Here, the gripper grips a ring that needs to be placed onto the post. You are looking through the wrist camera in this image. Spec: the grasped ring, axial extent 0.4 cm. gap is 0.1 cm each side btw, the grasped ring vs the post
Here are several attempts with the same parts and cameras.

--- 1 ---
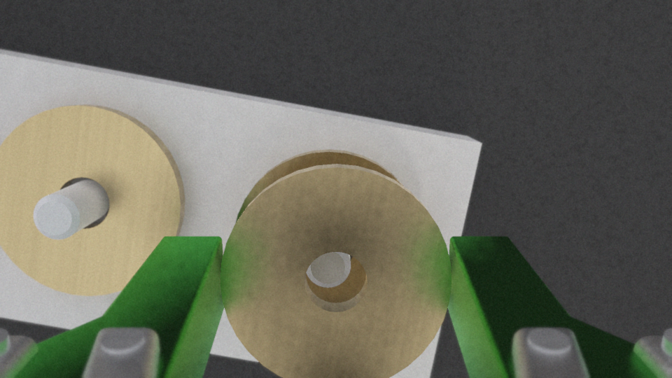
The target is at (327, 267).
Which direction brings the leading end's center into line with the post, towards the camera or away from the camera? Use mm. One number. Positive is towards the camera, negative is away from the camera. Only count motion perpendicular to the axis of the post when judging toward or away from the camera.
0
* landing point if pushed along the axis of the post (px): (335, 266)
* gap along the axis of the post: 5 mm

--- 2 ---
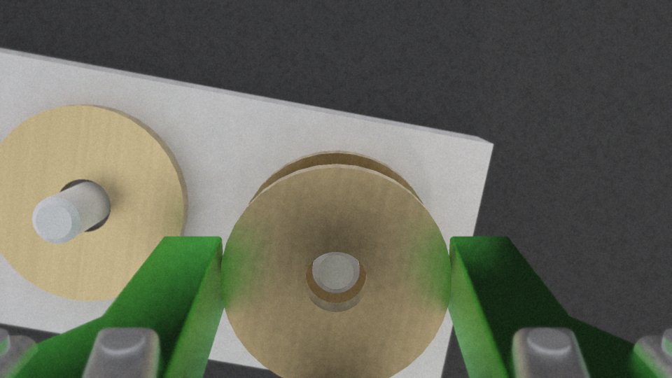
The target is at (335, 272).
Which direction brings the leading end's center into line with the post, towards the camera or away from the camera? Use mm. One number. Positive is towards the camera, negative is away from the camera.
0
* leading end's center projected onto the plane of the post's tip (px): (335, 272)
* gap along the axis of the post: 1 mm

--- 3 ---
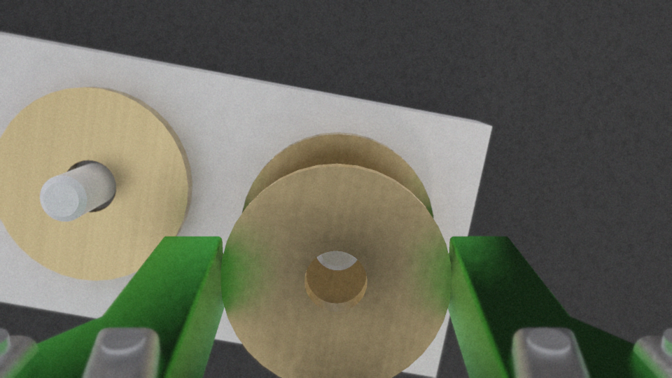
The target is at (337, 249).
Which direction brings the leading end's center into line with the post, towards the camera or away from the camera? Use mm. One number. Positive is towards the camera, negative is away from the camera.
+3
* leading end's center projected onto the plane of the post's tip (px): (336, 267)
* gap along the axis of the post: 4 mm

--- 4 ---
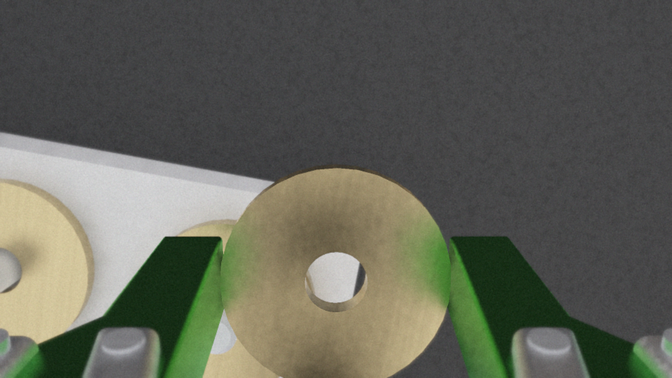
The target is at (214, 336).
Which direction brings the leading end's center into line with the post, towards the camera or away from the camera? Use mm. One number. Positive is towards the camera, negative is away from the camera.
-21
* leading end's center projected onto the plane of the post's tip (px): (335, 253)
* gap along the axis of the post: 12 mm

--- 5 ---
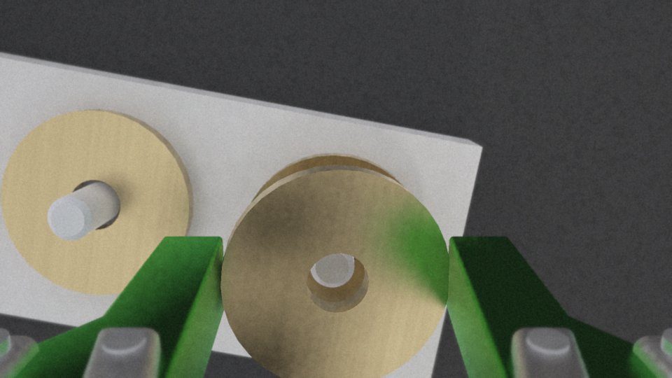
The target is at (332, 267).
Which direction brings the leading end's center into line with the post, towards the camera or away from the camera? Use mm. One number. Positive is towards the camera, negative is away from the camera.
-1
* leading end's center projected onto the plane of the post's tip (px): (335, 260)
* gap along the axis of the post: 8 mm

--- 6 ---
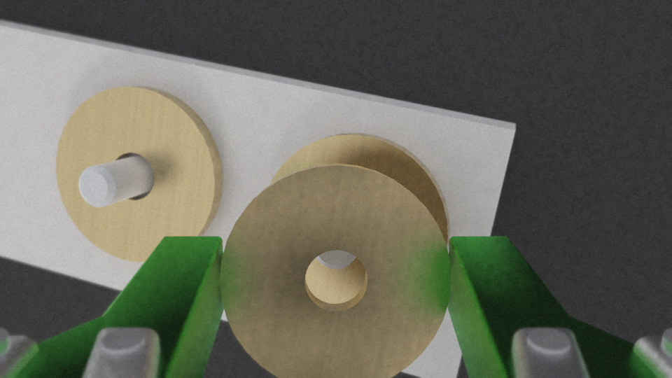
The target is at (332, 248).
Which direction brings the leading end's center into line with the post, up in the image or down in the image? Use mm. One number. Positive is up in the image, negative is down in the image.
+3
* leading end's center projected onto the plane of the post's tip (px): (343, 265)
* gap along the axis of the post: 5 mm

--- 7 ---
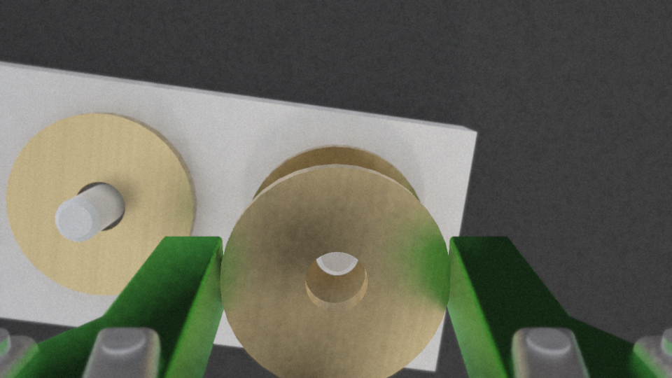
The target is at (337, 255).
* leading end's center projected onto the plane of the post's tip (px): (334, 255)
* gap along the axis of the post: 11 mm

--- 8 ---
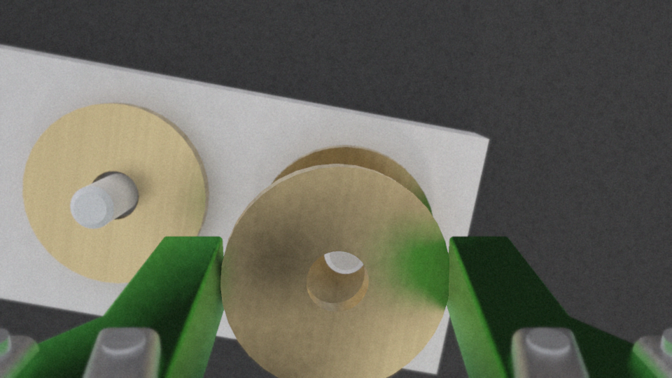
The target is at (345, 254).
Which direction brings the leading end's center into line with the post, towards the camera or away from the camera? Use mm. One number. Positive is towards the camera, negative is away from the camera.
0
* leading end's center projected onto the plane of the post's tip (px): (334, 253)
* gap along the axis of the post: 13 mm
